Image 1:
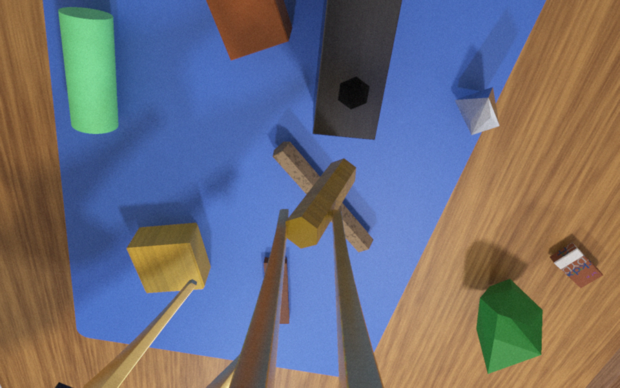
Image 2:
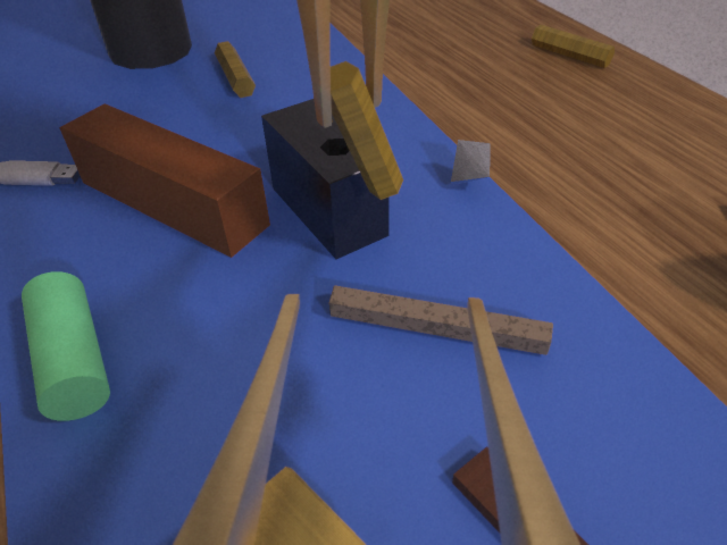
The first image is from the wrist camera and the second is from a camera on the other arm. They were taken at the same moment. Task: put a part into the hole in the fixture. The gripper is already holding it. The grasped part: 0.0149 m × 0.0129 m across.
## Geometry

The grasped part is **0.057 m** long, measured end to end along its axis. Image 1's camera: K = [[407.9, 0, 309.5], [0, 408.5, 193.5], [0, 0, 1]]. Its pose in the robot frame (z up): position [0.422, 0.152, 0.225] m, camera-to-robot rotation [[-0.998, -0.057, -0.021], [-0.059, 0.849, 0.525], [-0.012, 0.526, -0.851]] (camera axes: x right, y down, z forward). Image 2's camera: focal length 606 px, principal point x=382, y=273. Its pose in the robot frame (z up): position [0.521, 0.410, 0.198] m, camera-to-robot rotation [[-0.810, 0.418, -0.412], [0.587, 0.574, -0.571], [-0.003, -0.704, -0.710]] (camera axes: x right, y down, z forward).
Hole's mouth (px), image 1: x=353, y=93
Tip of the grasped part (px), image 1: x=343, y=171
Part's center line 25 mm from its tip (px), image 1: x=327, y=194
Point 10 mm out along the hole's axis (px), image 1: x=355, y=100
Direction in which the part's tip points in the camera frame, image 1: [0.35, -0.46, 0.82]
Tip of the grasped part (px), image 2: x=386, y=185
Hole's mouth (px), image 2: x=336, y=146
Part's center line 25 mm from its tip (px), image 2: x=367, y=142
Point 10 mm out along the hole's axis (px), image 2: x=335, y=127
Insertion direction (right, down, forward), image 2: [0.00, 0.70, 0.71]
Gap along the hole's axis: 2 mm
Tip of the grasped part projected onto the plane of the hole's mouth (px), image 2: x=386, y=190
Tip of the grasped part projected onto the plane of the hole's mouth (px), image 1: x=342, y=169
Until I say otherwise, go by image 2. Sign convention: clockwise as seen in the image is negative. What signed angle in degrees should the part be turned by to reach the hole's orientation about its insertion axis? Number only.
-5
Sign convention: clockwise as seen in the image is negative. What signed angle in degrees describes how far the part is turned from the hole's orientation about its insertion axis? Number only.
5
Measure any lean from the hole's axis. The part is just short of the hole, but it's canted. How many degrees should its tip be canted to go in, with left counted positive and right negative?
+17°
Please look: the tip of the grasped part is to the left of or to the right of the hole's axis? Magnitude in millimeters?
21 mm right
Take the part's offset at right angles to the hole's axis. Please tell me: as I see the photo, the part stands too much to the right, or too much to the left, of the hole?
Too much to the right
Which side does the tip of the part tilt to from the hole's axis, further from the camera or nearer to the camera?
Further
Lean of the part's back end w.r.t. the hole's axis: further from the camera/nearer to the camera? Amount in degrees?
10° nearer
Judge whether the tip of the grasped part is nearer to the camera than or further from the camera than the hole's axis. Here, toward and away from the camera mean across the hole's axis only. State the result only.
Nearer
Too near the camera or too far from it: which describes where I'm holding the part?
Too near the camera.
